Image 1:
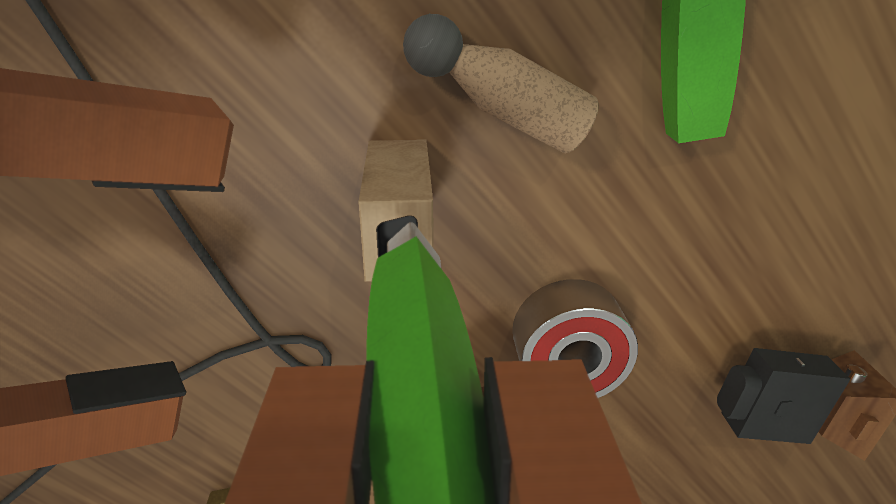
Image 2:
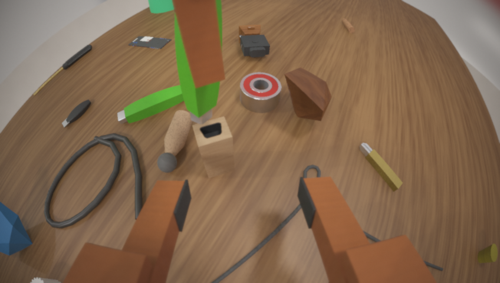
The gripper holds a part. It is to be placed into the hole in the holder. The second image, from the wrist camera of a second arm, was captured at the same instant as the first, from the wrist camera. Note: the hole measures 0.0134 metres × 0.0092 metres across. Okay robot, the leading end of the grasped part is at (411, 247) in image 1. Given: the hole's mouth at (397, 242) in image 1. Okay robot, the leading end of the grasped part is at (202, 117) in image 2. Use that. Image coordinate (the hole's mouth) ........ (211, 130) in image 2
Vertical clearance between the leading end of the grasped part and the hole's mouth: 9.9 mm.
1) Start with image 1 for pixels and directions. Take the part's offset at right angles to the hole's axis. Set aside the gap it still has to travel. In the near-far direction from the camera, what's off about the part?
It's too near the camera.

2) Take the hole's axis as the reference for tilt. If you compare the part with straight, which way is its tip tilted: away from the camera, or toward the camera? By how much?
Toward the camera, 5.8 degrees

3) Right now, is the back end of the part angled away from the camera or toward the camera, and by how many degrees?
Away from the camera, 5.8 degrees

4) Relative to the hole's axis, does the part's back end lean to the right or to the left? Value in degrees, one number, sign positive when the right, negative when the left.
2.8

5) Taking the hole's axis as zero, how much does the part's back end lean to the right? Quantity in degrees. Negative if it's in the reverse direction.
2.8

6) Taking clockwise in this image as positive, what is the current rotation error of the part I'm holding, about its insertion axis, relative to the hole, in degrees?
-31.0°

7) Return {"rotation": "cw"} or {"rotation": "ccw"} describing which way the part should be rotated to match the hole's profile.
{"rotation": "cw"}
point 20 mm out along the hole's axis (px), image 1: (396, 286)
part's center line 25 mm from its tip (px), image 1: (419, 321)
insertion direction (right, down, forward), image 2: [-0.03, 0.55, 0.84]
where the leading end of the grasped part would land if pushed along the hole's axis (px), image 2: (204, 127)
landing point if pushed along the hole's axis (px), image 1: (411, 228)

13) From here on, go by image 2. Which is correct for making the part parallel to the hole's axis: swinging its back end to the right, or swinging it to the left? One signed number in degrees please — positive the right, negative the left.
-5.7

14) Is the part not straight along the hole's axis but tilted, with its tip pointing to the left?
yes
